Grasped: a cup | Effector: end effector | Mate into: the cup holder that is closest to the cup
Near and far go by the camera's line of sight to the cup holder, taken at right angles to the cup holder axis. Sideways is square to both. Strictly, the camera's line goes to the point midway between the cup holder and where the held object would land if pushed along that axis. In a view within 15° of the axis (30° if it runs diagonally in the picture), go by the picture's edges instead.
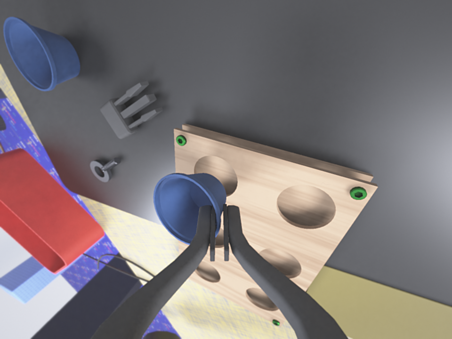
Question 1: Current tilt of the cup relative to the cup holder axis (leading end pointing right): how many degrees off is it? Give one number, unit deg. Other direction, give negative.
8

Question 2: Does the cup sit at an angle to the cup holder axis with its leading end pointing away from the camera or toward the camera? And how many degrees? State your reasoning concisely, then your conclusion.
Leading end at [207, 193]
20 mm back along its center line: [185, 210]
If it were straight, that would be at [188, 216]
The difference has a component of 2.5 px toward the camera
At about 1.25 px/mm, that's 2.5 / 1.25 = 2.0 mm
Its rear end leans asin(2.0 / 20) = 6° that way, so its leading end points away from the camera
So: Away, 6°

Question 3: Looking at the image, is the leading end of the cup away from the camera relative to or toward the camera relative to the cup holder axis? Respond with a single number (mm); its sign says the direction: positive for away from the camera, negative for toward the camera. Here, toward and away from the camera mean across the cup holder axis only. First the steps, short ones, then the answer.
Leading end at [207, 193], cup holder at [214, 177]
Gap along the axis ≈ 11.6 mm
Pushed straight in, it lands at [215, 182]
Its miss has a component of 3.3 px away from the camera
Scale that way ≈ 1.21 px/mm
Offset = 3.3 / 1.21 = 2.7 mm
So: 2.7

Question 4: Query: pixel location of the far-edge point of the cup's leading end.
[196, 204]

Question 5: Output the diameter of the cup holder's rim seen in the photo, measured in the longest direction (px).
48 px

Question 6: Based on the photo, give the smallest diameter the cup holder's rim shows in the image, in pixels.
36 px

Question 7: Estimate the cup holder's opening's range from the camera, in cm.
11.7 cm

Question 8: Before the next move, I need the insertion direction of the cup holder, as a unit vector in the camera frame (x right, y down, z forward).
[0.38, -0.47, 0.80]

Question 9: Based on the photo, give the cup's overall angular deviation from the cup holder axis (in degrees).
10°

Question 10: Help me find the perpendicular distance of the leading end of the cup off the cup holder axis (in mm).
3.6 mm
